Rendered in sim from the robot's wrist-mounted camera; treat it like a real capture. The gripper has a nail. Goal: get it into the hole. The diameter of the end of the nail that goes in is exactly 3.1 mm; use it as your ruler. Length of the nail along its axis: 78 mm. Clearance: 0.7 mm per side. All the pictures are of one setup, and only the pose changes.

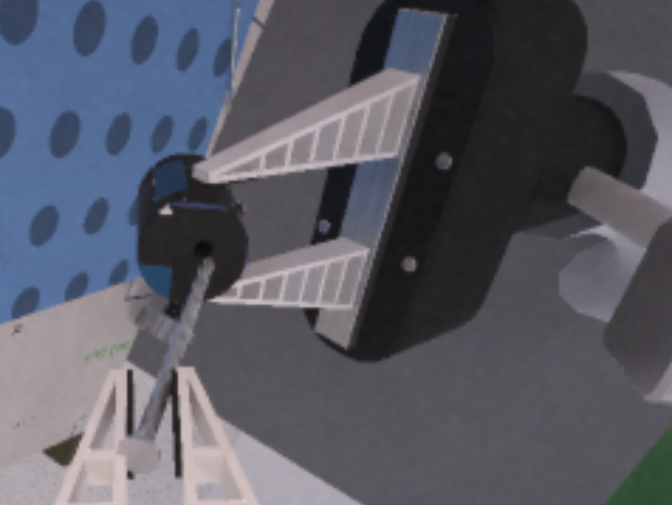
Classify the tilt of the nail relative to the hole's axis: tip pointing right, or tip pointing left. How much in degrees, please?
right, 13°

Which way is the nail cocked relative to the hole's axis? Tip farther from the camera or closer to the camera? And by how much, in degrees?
farther, 4°
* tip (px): (210, 257)
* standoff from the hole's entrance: 6 mm

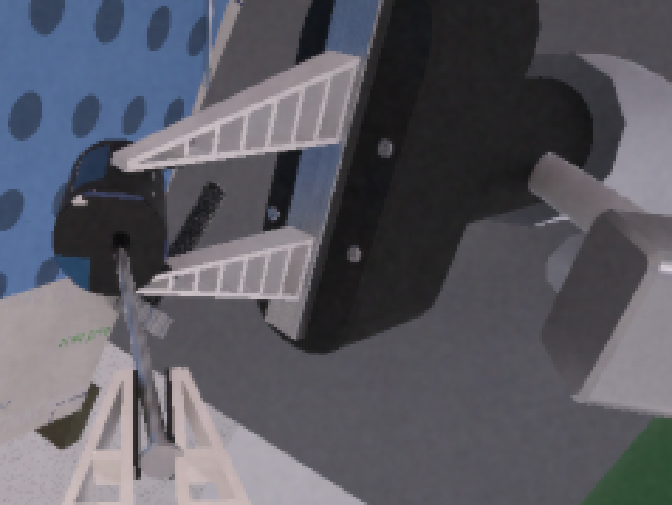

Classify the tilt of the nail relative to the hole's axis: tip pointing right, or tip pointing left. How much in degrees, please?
left, 7°

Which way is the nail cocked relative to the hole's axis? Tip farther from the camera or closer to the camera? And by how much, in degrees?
farther, 1°
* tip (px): (119, 247)
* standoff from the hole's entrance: 1 mm

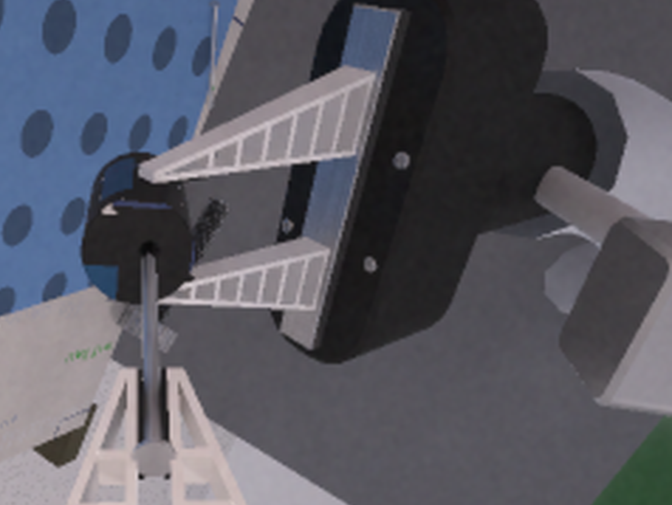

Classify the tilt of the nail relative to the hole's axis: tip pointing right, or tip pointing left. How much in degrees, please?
0°

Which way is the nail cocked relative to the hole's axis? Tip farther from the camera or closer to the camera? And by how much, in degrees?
0°
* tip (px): (148, 253)
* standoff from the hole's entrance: 1 mm
